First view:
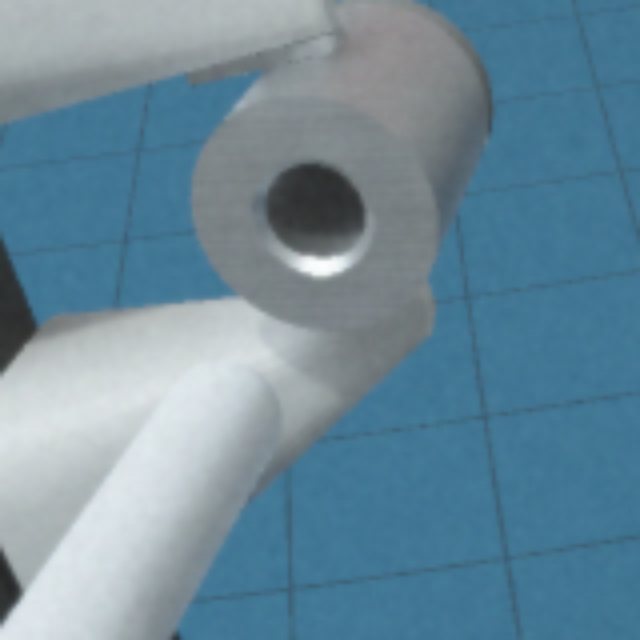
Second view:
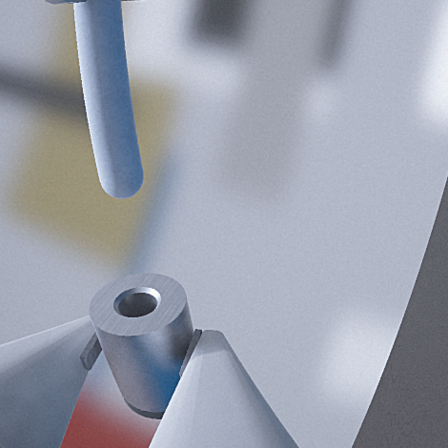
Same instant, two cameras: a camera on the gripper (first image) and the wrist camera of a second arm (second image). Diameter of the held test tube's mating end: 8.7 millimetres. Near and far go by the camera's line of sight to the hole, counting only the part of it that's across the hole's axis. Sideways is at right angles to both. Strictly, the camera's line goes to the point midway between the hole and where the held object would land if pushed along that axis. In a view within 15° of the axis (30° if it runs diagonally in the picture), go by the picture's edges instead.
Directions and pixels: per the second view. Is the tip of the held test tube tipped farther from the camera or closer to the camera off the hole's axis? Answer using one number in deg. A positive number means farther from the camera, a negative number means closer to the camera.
-3

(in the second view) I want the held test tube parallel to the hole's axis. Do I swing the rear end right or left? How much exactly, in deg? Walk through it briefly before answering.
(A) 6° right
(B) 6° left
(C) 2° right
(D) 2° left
Tip at (126, 196)
30 mm back along its center line: (100, 37)
If it were straight, that would be at (107, 36)
The difference has a component of 7.0 px left
At about 5.53 px/mm, that's 7.0 / 5.53 = 1.3 mm
Its rear end leans asin(1.3 / 30) = 2° that way, so its tip points right
Final answer: C

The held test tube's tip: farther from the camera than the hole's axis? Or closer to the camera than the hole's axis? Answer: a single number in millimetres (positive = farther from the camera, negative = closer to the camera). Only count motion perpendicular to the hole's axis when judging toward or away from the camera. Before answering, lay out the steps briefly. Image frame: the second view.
The second view: tip at (126, 196), hole at (136, 301)
The first view: tip at (240, 393), hole at (312, 216)
Let g be the gap along the axis, d the offset away from the second view's camera, and s the offset to the right in the second view
s ≈ 2.7 mm
In the second view it looks 19.6 mm out along the axis: 0.81 g + 0.59 d - 0.01 s = 19.6
In the first view it looks 14.3 mm out along the axis: 0.49 g - 0.85 d + 0.19 s = 14.3
Solving: g = 25.4 mm, d = -1.6 mm
Final answer: -1.6

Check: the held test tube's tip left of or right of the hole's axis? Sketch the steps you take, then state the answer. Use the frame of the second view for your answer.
Tip at (126, 196), hole at (136, 301)
Gap along the axis ≈ 25.5 mm
Pushed straight in, it lands at (149, 303)
Its miss has a component of 11.7 px right
Scale that way ≈ 4.41 px/mm
Offset = 11.7 / 4.41 = 2.7 mm
Final answer: right
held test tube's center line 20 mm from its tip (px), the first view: (155, 527)
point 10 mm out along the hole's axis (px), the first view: (281, 266)
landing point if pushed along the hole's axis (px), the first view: (323, 248)
